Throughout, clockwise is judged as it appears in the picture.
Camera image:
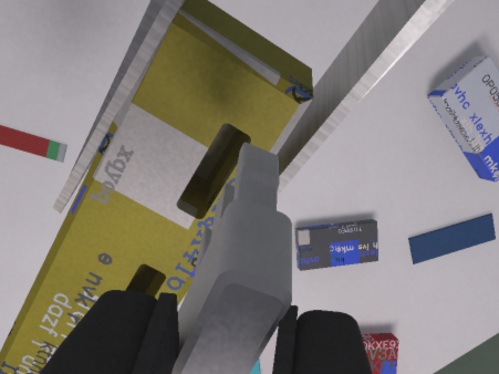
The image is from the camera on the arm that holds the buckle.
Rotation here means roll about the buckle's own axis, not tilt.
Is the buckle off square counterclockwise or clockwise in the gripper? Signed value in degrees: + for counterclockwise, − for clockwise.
-21
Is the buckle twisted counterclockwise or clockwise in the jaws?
Clockwise
